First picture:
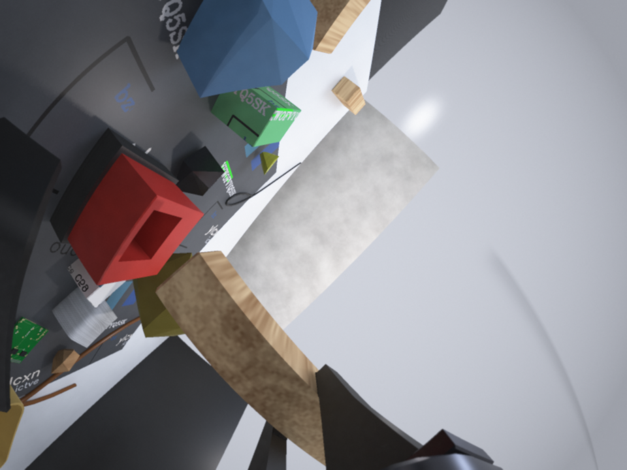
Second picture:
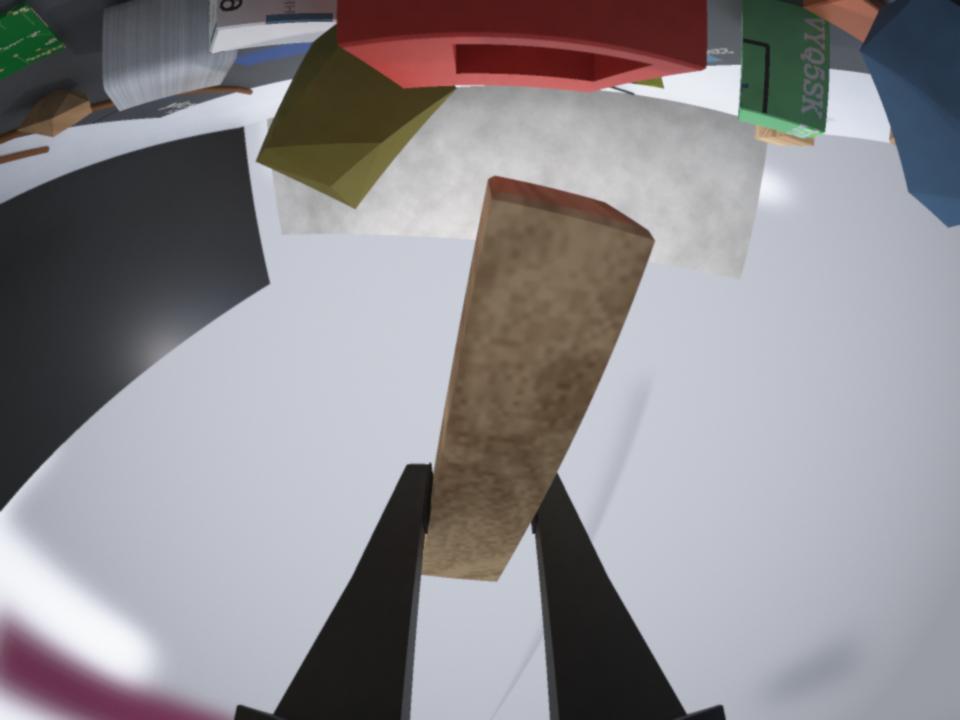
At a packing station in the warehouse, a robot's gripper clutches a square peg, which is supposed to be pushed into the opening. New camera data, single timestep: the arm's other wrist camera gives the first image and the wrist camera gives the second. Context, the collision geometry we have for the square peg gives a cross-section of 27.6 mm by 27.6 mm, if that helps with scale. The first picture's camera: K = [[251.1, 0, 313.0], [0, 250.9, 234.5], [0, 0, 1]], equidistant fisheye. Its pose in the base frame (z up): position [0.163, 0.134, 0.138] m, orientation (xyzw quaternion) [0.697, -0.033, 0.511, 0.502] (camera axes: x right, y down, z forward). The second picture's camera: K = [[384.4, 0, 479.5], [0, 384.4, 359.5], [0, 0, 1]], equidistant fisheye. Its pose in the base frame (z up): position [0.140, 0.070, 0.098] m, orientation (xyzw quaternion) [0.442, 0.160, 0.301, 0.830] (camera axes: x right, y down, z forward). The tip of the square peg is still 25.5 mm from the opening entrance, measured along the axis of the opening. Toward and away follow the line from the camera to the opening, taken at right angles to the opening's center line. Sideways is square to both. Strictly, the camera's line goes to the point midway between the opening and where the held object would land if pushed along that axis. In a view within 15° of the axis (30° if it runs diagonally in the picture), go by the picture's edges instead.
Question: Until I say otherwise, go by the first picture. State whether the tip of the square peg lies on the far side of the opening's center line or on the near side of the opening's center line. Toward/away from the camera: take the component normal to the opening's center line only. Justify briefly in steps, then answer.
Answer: The first picture: tip at (188, 267), opening at (151, 238)
The second picture: tip at (563, 197), opening at (539, 64)
Let g be the gap along the axis, d the offset away from the first picture's camera, and s the offset downward in the first picture
s ≈ -3.4 mm
In the first picture it looks 21.3 mm out along the axis: 0.91 g + 0.42 d + 0.01 s = 21.3
In the second picture it looks 5.1 mm across the axis (right is positive): -0.52 d - 0.86 s = 5.1
Solving: g = 25.4 mm, d = -4.2 mm
So: Near side
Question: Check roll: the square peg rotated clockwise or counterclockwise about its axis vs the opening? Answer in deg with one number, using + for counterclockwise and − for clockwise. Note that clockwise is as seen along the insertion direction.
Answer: 2
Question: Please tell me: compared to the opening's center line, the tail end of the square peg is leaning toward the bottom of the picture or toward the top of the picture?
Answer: Down
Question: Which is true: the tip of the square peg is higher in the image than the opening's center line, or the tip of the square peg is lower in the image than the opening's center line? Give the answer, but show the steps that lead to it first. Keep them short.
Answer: Tip at (188, 267), opening at (151, 238)
Gap along the axis ≈ 25.5 mm
Pushed straight in, it lands at (154, 230)
Its miss has a component of 6.8 px toward the top of the picture
Scale that way ≈ 2.01 px/mm
Offset = 6.8 / 2.01 = 3.4 mm
So: Higher
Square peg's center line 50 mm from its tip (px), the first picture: (256, 355)
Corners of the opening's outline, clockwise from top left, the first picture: (154, 209), (182, 218), (150, 259), (117, 261)
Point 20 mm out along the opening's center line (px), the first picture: (177, 266)
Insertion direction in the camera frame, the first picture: [-0.75, -0.67, -0.03]
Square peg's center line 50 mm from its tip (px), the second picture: (505, 403)
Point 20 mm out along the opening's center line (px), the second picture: (537, 165)
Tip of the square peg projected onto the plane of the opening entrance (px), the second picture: (569, 64)
